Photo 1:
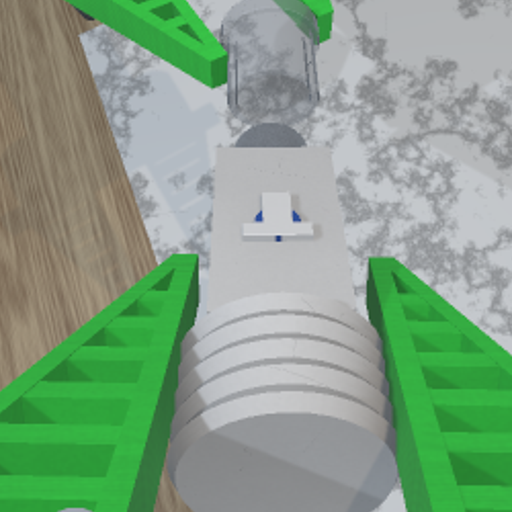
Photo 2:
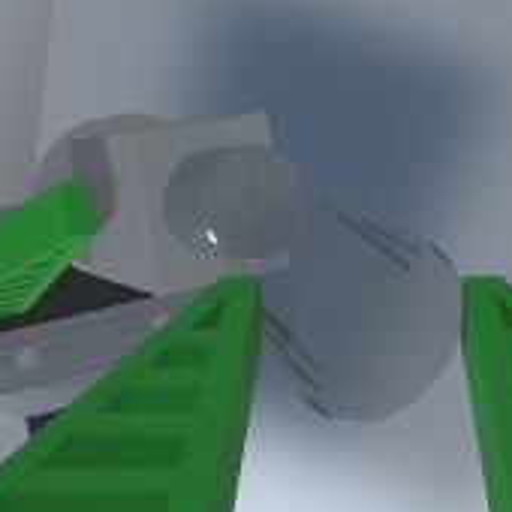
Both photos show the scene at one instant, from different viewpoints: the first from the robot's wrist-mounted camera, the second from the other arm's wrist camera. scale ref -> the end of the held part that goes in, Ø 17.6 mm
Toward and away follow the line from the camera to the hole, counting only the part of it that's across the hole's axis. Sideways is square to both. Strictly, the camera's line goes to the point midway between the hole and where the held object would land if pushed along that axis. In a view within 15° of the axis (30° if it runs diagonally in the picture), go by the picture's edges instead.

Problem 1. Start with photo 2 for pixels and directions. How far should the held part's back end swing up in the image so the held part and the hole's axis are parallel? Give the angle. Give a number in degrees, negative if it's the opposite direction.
+13
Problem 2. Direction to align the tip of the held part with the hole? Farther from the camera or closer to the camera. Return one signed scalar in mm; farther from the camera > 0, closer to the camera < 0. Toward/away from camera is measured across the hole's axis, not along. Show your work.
Photo 2: tip at [256, 203], hole at [298, 260]
Photo 1: tip at [270, 152], hole at [273, 100]
Let g be the gap along the axis, d the offset away from photo 2's camera, and s the offset downward in photo 2
s ≈ -2.4 mm
In photo 2 it looks 10.3 mm out along the axis: 0.57 g - 0.82 d - 0.01 s = 10.3
In photo 1 it looks -1.4 mm across the axis (right is positive): 0.72 d - 0.69 s = -1.4
Solving: g = 11.9 mm, d = -4.2 mm
Final answer: +4.2
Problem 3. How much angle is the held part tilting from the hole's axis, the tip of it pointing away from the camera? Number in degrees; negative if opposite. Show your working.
Tip at [256, 203]
50 mm back along its center line: [156, 198]
If it were straight, that would be at [151, 116]
The difference has a component of 52.2 px farther from the camera
At about 4.79 px/mm, that's 52.2 / 4.79 = 10.9 mm
Its back end leans asin(10.9 / 50) = 13° that way, so its tip points closer to the camera
Final answer: -13
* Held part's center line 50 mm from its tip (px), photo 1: [278, 309]
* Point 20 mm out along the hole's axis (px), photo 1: [277, 168]
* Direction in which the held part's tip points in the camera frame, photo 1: [-0.02, -0.60, 0.80]
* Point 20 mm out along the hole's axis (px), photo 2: [244, 212]
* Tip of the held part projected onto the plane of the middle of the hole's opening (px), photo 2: [290, 231]
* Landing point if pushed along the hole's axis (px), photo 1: [268, 113]
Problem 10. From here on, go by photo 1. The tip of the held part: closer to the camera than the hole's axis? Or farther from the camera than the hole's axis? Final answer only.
Farther
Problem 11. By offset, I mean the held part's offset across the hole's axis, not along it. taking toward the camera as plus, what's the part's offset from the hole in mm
-4.6 mm
